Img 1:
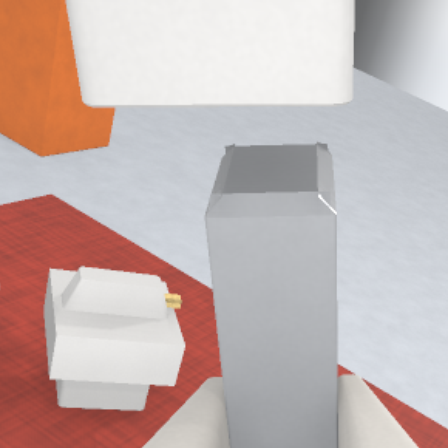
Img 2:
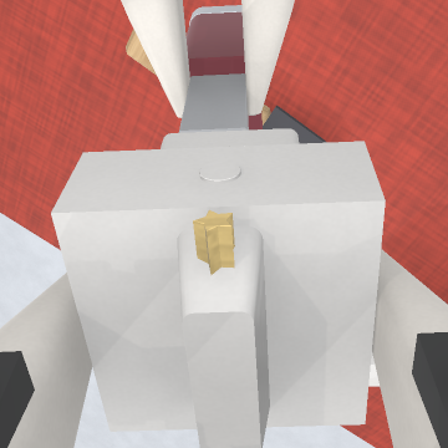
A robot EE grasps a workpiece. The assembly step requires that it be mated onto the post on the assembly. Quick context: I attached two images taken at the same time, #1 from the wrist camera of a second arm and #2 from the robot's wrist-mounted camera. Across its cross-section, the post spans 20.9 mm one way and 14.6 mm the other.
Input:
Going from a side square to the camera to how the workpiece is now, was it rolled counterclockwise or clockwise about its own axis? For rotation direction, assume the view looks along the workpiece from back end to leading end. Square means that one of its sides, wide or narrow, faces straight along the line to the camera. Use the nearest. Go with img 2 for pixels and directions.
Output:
Counterclockwise
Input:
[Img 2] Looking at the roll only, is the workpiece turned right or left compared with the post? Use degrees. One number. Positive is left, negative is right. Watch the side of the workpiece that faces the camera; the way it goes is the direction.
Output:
0
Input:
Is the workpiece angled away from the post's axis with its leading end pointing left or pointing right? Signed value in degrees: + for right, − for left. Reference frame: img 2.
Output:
1
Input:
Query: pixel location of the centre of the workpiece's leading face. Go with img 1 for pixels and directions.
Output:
(231, 70)
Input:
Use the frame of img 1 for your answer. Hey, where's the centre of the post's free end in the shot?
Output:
(273, 166)
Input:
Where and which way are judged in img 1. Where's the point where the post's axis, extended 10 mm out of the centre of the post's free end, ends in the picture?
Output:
(268, 79)
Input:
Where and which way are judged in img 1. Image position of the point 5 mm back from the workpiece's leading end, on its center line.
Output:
(228, 22)
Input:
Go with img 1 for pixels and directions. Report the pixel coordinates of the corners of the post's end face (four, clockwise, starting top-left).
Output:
(225, 143), (326, 140), (329, 195), (209, 198)
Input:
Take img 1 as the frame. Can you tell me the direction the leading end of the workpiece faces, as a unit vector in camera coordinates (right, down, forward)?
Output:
[0.00, 0.84, 0.55]
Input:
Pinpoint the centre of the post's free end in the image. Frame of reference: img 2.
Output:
(216, 177)
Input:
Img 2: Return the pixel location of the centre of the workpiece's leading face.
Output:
(235, 203)
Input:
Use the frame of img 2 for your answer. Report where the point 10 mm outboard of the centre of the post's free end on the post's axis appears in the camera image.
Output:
(214, 199)
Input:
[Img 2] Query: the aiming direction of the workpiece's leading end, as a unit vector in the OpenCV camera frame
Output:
[0.00, -0.57, 0.82]
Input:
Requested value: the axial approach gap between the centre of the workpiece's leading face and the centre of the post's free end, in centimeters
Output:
1.09
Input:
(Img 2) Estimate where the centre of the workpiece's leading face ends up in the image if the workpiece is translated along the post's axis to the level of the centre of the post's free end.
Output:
(235, 179)
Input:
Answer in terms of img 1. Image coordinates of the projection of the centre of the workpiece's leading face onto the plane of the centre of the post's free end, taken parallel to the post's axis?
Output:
(238, 165)
